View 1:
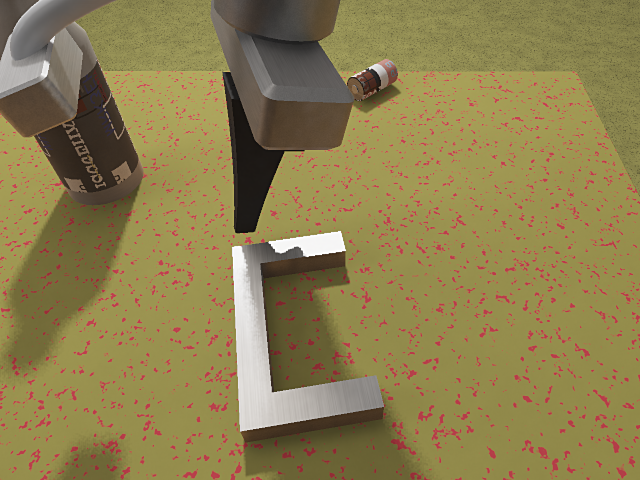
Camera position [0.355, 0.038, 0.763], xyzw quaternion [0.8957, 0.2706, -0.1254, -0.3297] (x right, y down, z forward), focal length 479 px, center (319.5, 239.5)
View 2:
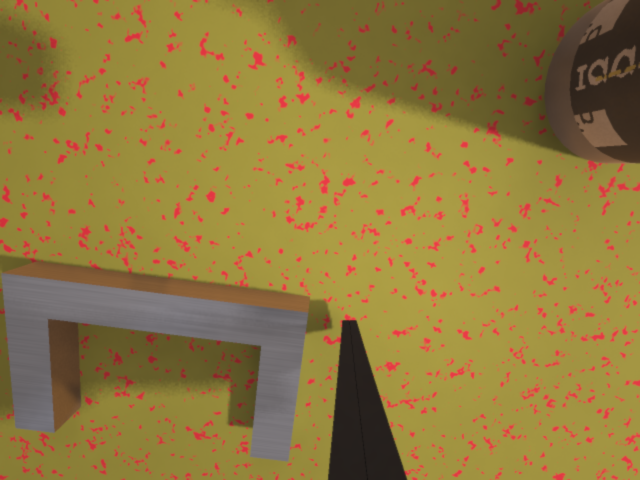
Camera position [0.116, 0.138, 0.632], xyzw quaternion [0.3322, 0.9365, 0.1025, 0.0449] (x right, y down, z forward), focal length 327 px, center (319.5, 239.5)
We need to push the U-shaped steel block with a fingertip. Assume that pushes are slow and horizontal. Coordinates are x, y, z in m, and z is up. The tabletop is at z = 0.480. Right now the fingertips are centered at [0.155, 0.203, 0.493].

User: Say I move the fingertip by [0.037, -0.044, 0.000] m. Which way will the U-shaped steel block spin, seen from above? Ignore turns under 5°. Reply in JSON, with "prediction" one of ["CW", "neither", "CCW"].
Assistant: {"prediction": "CCW"}

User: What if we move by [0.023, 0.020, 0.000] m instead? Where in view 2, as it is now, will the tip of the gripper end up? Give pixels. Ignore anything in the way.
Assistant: [336, 385]

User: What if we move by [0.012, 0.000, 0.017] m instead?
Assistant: [329, 366]
